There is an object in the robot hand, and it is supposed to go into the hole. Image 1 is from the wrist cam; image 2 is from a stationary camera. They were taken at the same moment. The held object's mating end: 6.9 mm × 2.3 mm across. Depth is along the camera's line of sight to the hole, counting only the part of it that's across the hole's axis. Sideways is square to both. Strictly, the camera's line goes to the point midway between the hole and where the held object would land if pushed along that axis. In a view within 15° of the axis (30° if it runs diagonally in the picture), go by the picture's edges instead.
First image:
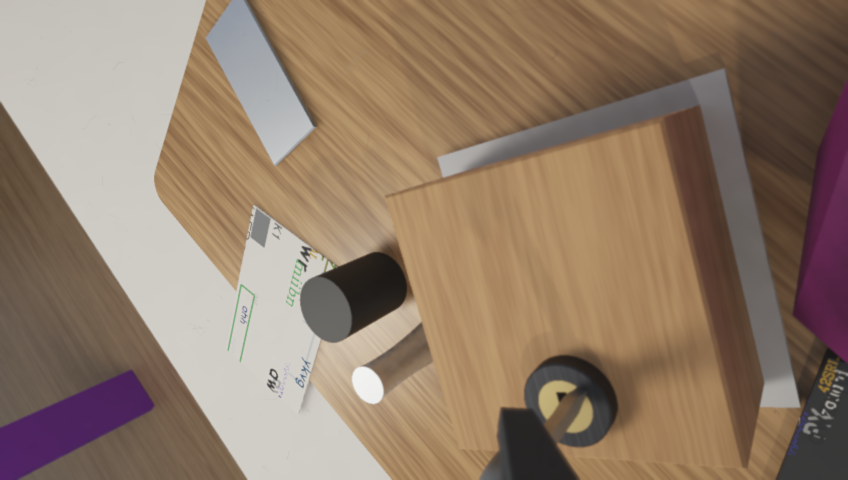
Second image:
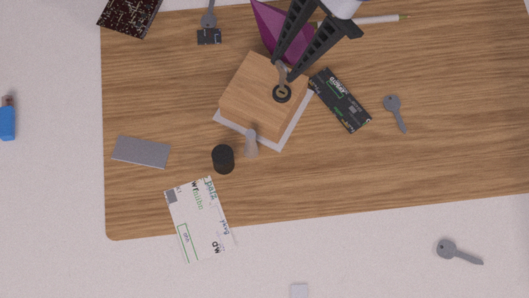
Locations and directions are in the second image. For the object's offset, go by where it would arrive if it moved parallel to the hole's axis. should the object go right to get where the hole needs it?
yes
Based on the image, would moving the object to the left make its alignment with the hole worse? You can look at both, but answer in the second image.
Yes
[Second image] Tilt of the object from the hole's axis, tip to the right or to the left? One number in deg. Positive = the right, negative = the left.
0.0
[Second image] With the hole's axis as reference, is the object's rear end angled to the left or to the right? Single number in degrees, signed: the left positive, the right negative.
0.0
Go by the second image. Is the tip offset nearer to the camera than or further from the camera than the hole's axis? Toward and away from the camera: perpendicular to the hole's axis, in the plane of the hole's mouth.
Further
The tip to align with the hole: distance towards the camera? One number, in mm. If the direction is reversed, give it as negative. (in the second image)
6.0
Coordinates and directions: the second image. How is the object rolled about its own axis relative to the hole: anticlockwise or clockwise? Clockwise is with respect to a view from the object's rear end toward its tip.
Clockwise
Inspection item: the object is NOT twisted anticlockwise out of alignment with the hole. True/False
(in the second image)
True
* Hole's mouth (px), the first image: (565, 406)
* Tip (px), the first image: (581, 392)
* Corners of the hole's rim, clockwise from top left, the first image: (555, 392), (566, 392), (574, 421), (563, 421)
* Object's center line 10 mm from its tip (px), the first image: (565, 414)
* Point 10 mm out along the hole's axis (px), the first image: (548, 428)
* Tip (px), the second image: (281, 87)
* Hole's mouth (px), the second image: (281, 92)
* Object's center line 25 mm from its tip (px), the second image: (281, 76)
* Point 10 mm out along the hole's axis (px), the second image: (282, 88)
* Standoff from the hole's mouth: 0.1 mm
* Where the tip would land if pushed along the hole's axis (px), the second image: (281, 87)
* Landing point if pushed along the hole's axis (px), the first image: (581, 392)
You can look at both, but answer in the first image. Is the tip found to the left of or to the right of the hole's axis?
Right
